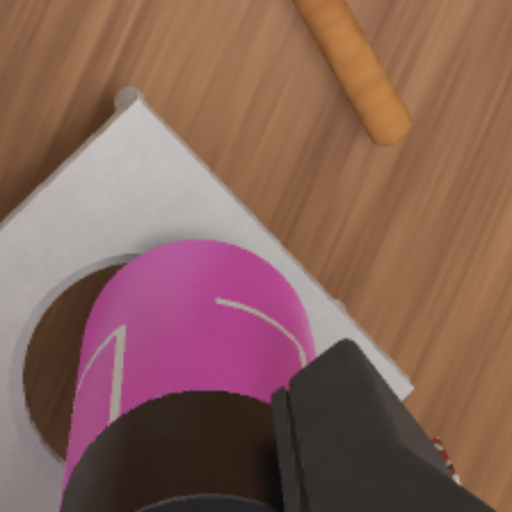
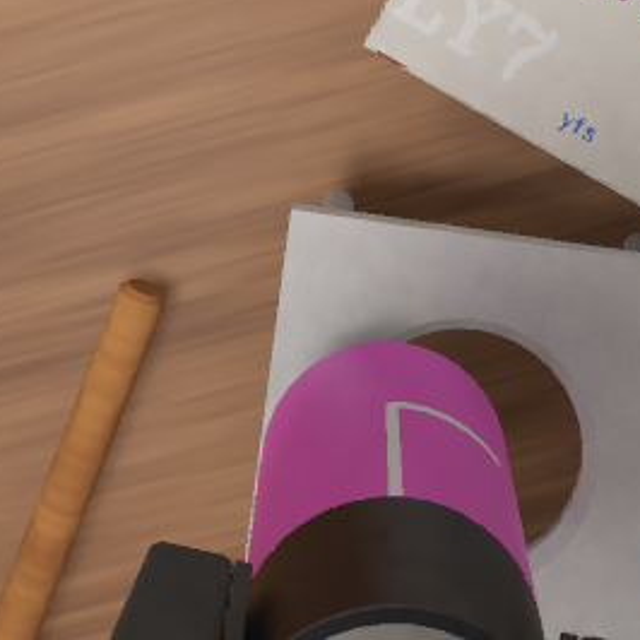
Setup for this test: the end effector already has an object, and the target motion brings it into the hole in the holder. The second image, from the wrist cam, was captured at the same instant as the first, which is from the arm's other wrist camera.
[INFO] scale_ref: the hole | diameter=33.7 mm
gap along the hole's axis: 6.7 mm

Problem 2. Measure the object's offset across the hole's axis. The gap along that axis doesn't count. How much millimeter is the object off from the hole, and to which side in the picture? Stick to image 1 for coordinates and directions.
9.1 mm to the right

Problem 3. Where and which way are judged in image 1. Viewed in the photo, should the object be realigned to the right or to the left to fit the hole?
Left
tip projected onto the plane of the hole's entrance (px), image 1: (194, 331)
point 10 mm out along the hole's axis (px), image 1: (140, 417)

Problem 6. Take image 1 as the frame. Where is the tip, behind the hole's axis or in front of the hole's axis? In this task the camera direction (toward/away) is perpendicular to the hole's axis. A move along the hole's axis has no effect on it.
in front
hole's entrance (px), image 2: (462, 454)

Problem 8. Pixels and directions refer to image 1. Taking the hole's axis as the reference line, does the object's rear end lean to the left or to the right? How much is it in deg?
left, 4°
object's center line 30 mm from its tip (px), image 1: (202, 476)

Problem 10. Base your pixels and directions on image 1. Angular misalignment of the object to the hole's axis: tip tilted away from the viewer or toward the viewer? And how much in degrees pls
0°

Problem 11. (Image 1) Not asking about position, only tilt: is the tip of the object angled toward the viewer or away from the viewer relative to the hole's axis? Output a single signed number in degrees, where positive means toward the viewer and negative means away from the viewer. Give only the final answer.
0
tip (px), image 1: (197, 353)
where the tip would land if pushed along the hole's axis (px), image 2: (386, 439)
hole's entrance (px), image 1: (137, 381)
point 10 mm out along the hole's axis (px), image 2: (463, 488)
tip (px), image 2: (383, 461)
